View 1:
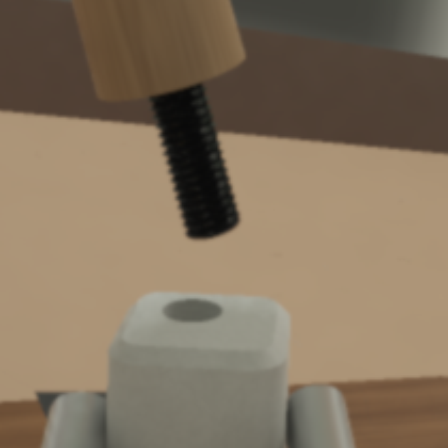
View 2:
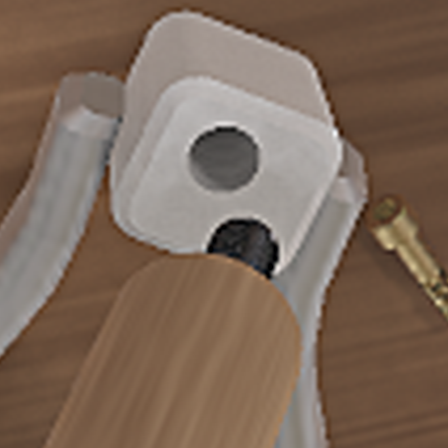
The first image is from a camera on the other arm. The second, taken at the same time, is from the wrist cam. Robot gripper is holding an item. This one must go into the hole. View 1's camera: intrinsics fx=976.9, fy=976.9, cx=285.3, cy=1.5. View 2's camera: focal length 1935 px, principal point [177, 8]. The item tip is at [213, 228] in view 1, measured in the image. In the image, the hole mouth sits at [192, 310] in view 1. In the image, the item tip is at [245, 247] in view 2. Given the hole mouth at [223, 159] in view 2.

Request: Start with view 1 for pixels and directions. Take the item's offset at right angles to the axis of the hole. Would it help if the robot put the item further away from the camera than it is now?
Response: Yes
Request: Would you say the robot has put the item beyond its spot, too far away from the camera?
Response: No
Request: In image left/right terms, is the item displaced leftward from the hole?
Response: No
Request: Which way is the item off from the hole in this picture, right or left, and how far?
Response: Right, 2.6 mm
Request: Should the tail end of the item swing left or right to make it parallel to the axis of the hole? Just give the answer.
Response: Right
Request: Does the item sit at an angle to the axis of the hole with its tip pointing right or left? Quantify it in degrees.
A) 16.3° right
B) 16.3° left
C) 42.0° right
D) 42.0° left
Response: A
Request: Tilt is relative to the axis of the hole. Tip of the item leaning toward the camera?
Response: No
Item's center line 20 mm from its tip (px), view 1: [175, 88]
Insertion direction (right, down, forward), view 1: [-0.03, 1.00, 0.07]
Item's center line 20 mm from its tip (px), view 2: [209, 332]
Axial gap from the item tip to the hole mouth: 13.0 mm
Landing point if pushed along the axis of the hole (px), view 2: [234, 195]
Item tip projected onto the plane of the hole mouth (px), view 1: [210, 321]
